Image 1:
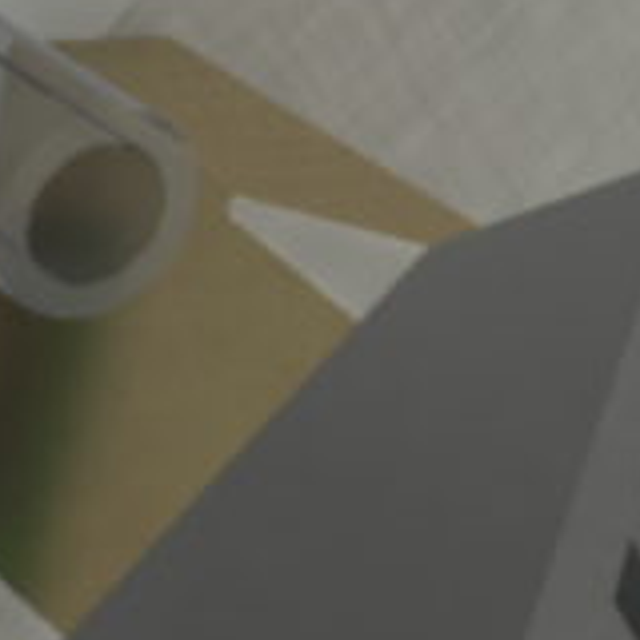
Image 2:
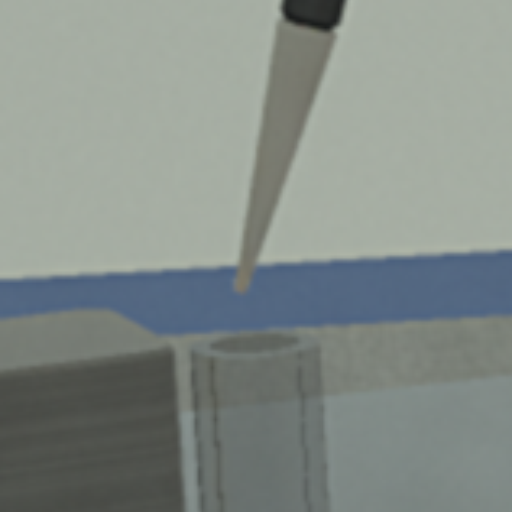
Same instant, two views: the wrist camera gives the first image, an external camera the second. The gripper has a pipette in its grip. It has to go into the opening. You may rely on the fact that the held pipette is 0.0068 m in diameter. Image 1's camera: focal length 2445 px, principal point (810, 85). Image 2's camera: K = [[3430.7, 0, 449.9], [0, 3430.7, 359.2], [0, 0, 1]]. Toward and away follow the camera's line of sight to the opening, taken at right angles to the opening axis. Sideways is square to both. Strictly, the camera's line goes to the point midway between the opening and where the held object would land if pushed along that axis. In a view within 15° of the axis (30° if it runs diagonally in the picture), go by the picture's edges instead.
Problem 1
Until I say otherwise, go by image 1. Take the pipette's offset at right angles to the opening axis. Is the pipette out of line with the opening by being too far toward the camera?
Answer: No
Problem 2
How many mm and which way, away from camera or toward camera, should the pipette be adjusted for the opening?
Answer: 2.6 mm toward the camera.
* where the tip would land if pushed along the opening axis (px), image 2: (243, 355)
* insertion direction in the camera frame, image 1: [-0.72, -0.36, 0.60]
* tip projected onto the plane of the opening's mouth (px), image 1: (173, 165)
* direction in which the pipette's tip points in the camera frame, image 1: [-0.58, -0.16, 0.80]
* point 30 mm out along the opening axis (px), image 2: (238, 77)
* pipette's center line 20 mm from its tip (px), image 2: (284, 115)
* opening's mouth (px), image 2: (254, 343)
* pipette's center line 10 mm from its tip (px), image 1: (302, 241)
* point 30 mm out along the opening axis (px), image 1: (386, 419)
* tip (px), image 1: (237, 207)
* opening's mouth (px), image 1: (98, 214)
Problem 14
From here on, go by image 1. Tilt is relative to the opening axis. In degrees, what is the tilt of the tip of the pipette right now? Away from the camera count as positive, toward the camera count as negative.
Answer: +17.5°
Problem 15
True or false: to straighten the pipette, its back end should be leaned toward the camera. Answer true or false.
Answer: false
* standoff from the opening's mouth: 7.2 mm
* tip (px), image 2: (240, 291)
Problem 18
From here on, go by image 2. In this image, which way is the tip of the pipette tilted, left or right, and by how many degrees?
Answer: Left, 17.5 degrees
